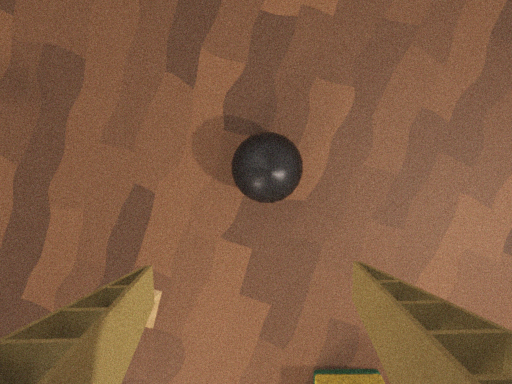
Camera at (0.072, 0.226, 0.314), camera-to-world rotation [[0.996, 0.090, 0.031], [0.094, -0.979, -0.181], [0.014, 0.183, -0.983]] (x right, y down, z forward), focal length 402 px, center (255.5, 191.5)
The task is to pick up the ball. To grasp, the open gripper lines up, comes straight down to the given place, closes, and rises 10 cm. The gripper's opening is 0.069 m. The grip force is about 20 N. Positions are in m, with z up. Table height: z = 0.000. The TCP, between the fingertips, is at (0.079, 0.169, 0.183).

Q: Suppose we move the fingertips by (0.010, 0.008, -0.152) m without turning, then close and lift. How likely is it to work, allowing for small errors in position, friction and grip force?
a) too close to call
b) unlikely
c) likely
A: c

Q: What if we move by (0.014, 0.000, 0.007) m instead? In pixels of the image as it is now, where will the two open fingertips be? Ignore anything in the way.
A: (190, 296) and (399, 292)

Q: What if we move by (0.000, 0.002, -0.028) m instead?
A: (169, 252) and (336, 249)

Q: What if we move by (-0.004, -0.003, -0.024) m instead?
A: (158, 266) and (327, 263)

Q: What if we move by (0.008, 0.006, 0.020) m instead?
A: (167, 296) and (399, 291)

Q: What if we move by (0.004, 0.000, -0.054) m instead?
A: (188, 238) and (332, 235)

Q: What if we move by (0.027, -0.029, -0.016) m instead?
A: (227, 340) and (398, 336)
